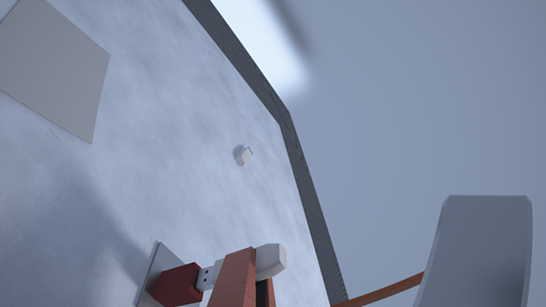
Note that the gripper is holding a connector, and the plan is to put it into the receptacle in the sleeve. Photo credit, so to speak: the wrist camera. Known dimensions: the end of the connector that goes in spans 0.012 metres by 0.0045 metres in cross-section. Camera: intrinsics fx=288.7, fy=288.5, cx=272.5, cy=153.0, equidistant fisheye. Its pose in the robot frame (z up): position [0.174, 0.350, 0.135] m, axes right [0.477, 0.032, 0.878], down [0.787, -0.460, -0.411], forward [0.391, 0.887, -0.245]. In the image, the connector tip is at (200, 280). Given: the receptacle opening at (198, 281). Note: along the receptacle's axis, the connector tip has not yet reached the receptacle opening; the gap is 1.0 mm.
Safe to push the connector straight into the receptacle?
Yes. It's lined up and straight, so push it straight in.
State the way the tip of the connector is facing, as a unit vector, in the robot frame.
[0.00, 0.00, -1.00]
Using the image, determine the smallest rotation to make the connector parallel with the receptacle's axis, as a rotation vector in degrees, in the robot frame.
[0, 0, 0]
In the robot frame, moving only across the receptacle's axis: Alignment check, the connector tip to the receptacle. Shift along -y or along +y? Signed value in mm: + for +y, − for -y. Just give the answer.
0
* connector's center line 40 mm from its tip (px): (267, 260)
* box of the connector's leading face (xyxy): [195, 269, 204, 292]
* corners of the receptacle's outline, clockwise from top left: (197, 269), (203, 274), (199, 293), (193, 288)
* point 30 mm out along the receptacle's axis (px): (247, 267)
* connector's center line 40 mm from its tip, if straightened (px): (267, 260)
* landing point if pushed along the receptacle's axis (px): (198, 280)
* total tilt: 0 degrees
